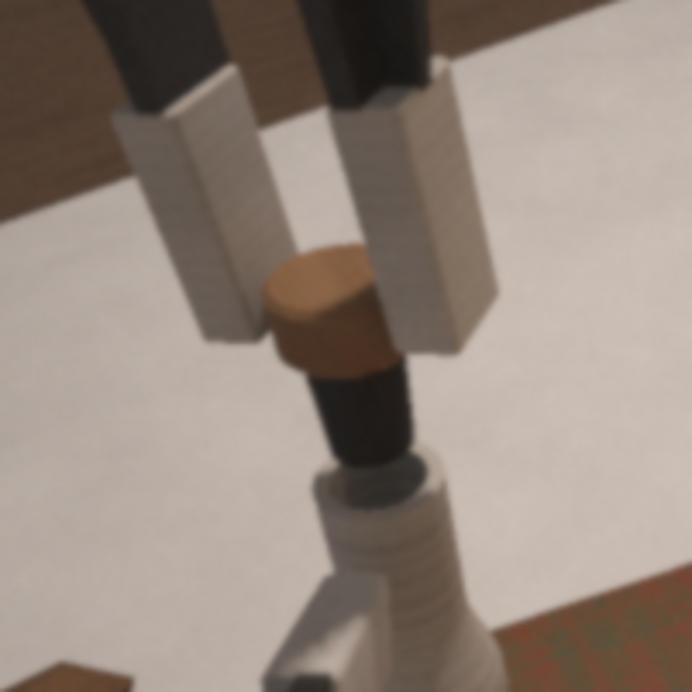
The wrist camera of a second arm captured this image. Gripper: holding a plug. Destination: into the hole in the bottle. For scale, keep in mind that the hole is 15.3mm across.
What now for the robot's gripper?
It's lined up and straight, so slide it straight in.

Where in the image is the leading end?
(372, 441)

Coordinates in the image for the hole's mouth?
(378, 477)

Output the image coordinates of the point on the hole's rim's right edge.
(427, 467)

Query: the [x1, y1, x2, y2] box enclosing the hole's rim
[328, 447, 428, 510]

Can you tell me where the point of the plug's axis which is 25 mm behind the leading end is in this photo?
(340, 294)

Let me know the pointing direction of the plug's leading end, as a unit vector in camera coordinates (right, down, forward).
[0.06, 0.78, 0.63]

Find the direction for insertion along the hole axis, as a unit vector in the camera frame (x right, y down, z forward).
[0.06, 0.77, 0.63]

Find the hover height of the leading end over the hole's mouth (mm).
7.0 mm

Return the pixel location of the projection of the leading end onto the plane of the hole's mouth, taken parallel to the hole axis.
(380, 477)

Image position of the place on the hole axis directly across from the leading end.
(370, 441)

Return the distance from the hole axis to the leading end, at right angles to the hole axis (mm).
0.4 mm

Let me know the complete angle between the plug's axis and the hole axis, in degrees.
0 degrees
